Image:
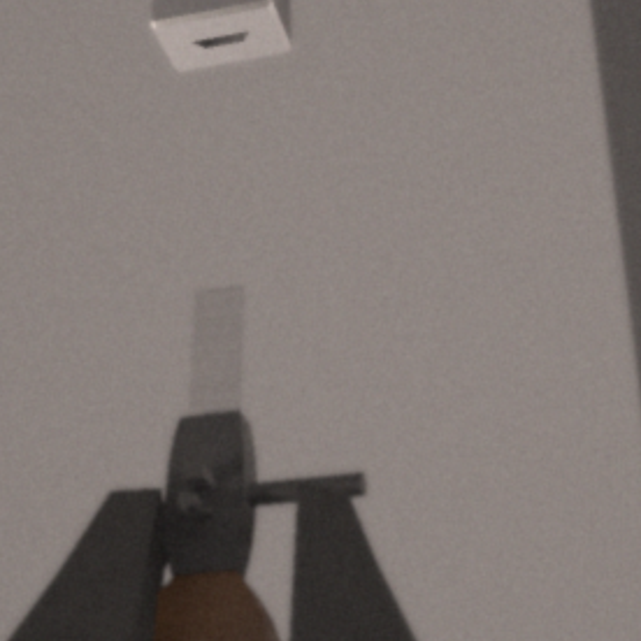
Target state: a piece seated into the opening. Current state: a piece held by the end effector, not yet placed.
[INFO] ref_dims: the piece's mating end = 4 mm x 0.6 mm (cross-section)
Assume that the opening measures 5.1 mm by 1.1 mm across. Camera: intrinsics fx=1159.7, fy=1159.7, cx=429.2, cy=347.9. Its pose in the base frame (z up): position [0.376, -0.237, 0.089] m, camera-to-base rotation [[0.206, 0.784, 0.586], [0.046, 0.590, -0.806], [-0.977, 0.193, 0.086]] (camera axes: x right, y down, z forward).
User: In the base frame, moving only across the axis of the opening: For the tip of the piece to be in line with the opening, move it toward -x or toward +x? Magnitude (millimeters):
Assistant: 2.7 mm -x

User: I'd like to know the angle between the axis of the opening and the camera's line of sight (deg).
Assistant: 48

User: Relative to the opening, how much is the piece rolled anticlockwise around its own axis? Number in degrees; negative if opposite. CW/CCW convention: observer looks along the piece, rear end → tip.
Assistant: 0

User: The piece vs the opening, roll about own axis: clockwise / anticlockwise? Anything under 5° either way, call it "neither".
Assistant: neither

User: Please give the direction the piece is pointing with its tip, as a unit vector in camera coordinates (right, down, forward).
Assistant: [-0.04, -0.89, 0.45]

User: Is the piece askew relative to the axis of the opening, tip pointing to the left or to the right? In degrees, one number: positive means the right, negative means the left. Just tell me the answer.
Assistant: 2

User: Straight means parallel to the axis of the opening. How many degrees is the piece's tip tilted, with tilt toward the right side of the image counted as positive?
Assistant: 2°

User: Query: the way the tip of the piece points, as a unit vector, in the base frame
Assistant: [-0.44, -0.89, -0.09]

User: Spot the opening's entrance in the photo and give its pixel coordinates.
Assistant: (222, 40)

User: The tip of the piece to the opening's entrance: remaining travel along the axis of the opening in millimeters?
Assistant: 21.7 mm

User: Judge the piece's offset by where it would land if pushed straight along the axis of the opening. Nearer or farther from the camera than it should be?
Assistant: farther

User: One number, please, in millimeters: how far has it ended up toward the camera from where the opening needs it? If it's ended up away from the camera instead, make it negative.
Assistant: -3.2 mm

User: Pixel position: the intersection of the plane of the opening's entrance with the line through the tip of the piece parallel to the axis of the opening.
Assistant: (222, 67)

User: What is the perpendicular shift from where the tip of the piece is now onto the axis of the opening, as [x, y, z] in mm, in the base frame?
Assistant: [-2.7, 1.4, -1.0]

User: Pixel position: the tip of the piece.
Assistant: (221, 289)
